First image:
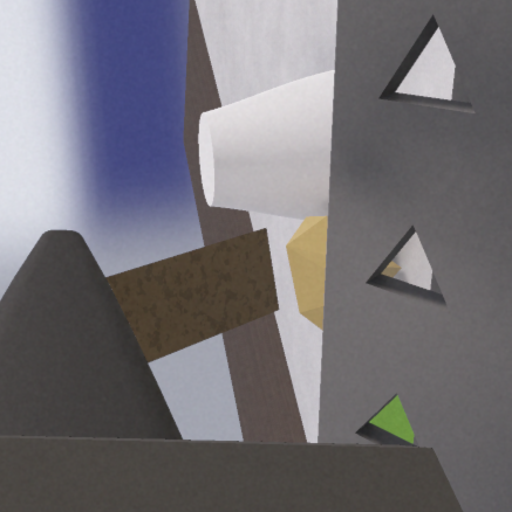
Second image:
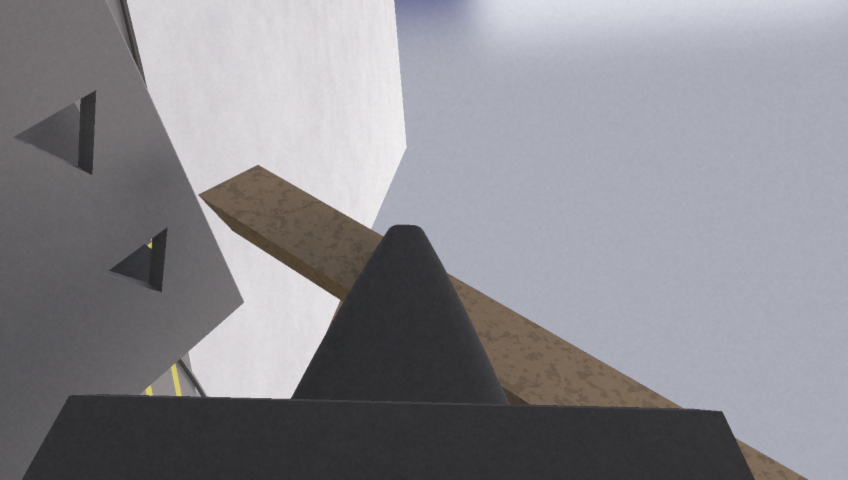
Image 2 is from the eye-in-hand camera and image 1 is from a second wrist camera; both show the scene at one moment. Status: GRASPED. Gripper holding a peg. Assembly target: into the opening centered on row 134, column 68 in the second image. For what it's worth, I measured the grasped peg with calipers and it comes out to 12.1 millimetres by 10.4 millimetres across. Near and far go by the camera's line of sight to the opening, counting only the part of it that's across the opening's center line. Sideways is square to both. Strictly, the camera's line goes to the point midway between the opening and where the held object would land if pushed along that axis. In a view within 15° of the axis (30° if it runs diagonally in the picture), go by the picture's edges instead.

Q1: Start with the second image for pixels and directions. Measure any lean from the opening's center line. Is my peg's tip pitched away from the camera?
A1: No.
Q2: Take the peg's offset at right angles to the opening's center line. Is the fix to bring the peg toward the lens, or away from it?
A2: Toward the lens, 11.3 mm.
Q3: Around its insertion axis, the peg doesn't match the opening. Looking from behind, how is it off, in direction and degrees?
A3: Clockwise by 13°
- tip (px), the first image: (254, 268)
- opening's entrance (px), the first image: (408, 273)
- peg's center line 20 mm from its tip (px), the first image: (151, 304)
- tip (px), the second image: (230, 197)
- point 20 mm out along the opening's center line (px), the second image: (140, 176)
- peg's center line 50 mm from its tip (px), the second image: (496, 360)
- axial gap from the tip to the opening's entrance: 26.3 mm
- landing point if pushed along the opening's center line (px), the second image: (134, 144)
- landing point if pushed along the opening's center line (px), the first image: (361, 213)
